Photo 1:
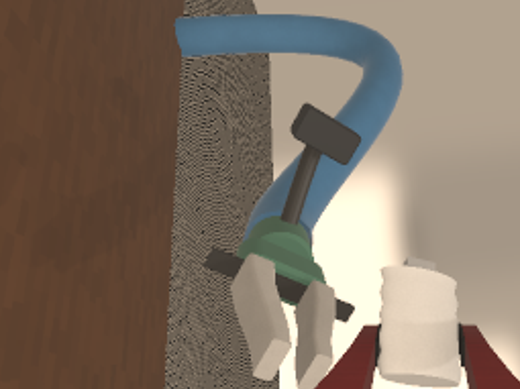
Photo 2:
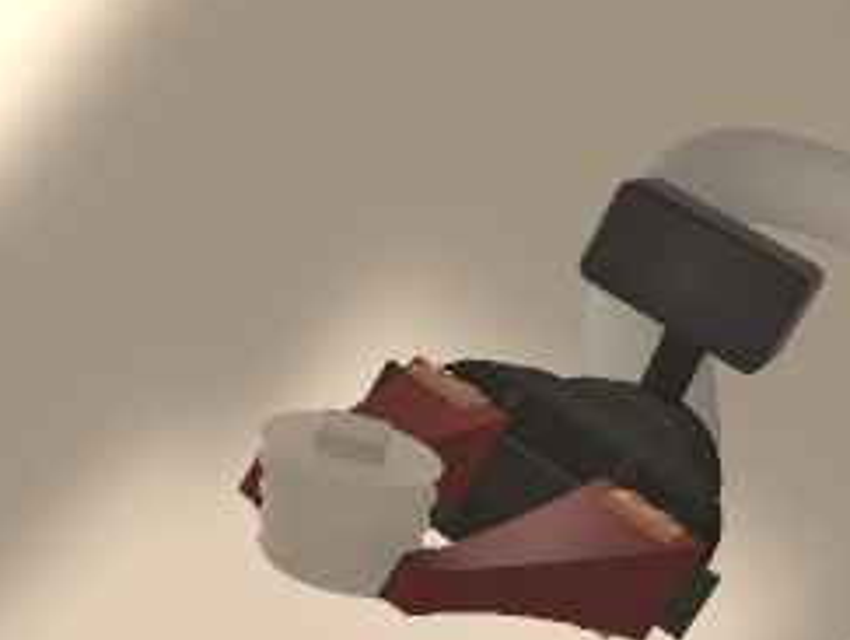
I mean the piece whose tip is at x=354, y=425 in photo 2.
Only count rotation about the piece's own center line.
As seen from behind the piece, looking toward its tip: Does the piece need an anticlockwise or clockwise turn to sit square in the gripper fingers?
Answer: anticlockwise
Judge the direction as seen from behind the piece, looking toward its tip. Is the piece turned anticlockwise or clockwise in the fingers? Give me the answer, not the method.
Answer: clockwise
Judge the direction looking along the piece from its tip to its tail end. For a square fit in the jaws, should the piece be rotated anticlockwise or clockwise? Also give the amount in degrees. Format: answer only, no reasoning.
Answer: 25° clockwise
